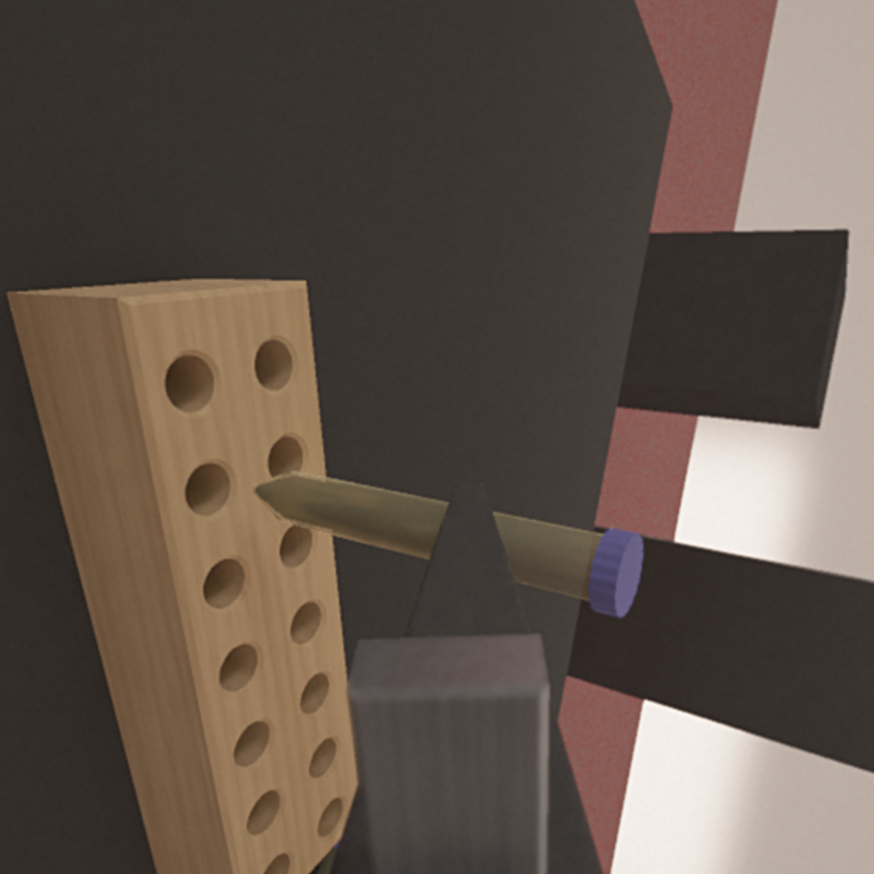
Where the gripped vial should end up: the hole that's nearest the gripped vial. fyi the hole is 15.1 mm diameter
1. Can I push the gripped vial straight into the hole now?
No. Shift the gripped vial 3 mm down in the image and 9 mm towards the camera. Then slide it straight in.
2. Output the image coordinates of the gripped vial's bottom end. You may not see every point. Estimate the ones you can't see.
(257, 489)
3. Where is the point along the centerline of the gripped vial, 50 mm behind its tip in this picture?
(400, 522)
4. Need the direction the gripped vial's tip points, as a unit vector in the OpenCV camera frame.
[-0.86, -0.17, 0.48]
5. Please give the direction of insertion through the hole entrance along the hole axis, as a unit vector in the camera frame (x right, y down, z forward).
[-0.86, -0.17, 0.48]
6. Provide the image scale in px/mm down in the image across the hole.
3.6
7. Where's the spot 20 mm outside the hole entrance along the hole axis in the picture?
(263, 502)
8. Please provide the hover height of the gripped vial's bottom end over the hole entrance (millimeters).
8 mm
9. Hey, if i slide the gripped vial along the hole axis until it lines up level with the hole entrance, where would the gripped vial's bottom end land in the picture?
(238, 484)
